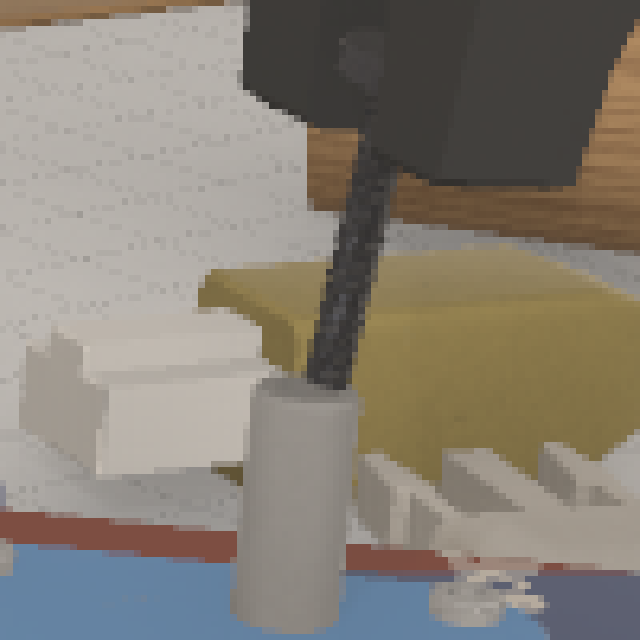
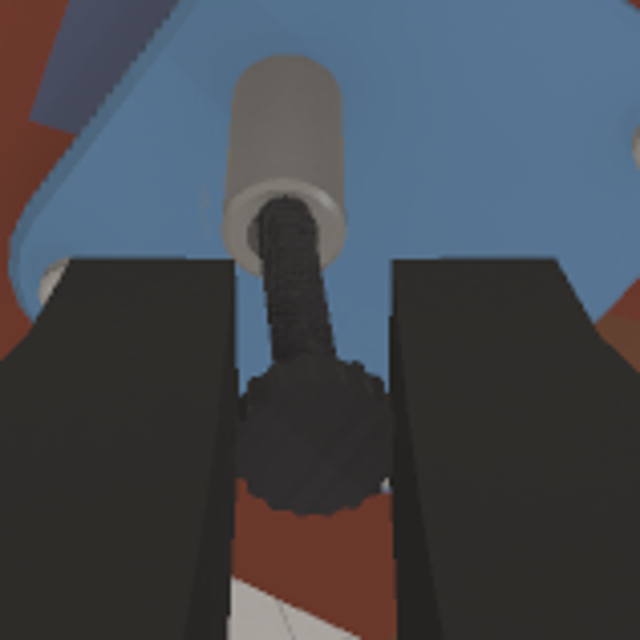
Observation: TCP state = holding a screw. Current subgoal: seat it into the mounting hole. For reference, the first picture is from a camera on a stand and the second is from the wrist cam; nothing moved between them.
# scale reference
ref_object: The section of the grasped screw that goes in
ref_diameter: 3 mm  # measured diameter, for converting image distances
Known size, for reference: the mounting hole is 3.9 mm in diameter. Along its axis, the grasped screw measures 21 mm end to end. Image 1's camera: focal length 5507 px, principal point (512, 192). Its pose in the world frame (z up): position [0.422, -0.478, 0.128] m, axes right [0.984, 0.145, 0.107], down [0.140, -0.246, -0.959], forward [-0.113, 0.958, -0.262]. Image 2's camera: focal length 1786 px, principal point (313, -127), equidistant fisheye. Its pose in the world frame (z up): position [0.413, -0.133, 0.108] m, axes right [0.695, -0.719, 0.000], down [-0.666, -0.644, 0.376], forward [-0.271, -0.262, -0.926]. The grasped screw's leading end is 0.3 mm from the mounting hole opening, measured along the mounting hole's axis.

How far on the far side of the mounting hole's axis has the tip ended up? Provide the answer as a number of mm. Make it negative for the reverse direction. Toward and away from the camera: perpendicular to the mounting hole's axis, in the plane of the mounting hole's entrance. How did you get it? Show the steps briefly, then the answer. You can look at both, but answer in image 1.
Image 1: tip at (326, 381), mounting hole at (307, 387)
Image 2: tip at (284, 218), mounting hole at (283, 235)
Let g be the gap along the axis, d the offset away from image 1's camera, and s the offset to the right in image 1
s ≈ 1.1 mm
In image 1 it looks 0.5 mm out along the axis: 0.95 g + 0.3 d = 0.5
In image 2 it looks 0.0 mm across the axis (right is positive): -0.83 d + 0.56 s = 0.0
Solving: g = 0.3 mm, d = 0.7 mm
So: 0.7
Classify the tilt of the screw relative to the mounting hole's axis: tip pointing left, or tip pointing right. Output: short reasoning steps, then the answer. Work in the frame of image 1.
Tip at (326, 381)
10 mm back along its center line: (363, 224)
If it were straight, that would be at (342, 220)
The difference has a component of 20.9 px right
At about 16.92 px/mm, that's 20.9 / 16.92 = 1.2 mm
Its tail end leans asin(1.2 / 10) = 7° that way, so its tip points left
So: left
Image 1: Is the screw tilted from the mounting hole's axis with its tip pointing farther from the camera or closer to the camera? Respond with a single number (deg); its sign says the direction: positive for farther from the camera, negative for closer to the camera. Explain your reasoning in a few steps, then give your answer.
If it were straight, the screw would be seen about 73° from end-on
It's seen about 72° from end-on
Its tail end leans 73 - 72 = 1° closer to the camera, so its tip points farther from the camera
So: 1
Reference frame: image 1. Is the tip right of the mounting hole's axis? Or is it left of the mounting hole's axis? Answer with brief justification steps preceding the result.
Tip at (326, 381), mounting hole at (307, 387)
Gap along the axis ≈ 0.3 mm
Pushed straight in, it lands at (325, 386)
Its miss has a component of 18.0 px right
Scale that way ≈ 16.8 px/mm
Offset = 18.0 / 16.8 = 1.1 mm
So: right
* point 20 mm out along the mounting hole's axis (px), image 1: (340, 63)
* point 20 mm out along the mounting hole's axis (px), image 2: (277, 489)
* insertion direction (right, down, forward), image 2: [0.00, -0.38, 0.93]
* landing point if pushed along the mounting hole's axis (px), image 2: (284, 215)
